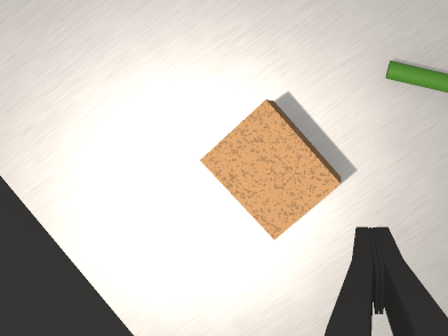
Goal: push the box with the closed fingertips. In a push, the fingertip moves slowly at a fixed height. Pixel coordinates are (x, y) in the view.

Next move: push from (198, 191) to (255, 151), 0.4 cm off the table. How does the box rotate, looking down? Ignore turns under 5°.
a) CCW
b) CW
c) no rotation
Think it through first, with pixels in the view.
In the view, it goes mostly right.
The center of mass is at (274, 169).
The push's line passes above the center of mass.
Pushing right, above the center of mass, turns it clockwise.
Answer: b
